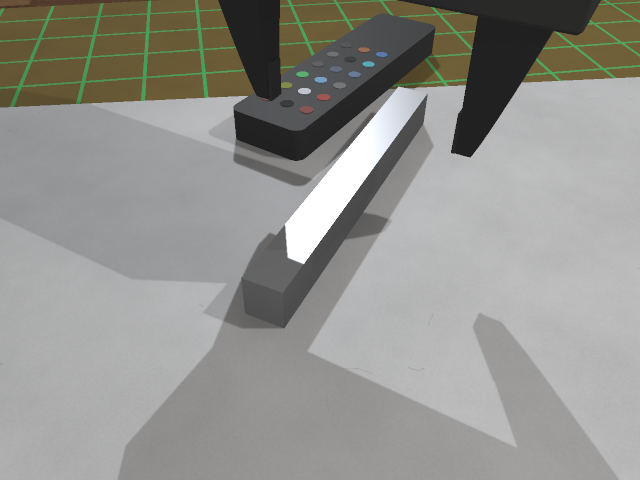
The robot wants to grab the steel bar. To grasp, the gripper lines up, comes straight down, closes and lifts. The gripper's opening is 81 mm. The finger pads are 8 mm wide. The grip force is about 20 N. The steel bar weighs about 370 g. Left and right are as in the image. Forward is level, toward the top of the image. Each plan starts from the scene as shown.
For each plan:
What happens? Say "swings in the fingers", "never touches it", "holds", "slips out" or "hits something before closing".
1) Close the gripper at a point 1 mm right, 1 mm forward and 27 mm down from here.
holds
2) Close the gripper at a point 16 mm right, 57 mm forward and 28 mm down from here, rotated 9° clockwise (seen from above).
hits something before closing
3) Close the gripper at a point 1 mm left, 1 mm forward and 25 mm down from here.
holds
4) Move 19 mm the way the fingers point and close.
never touches it
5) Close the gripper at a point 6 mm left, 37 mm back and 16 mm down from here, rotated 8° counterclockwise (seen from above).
never touches it
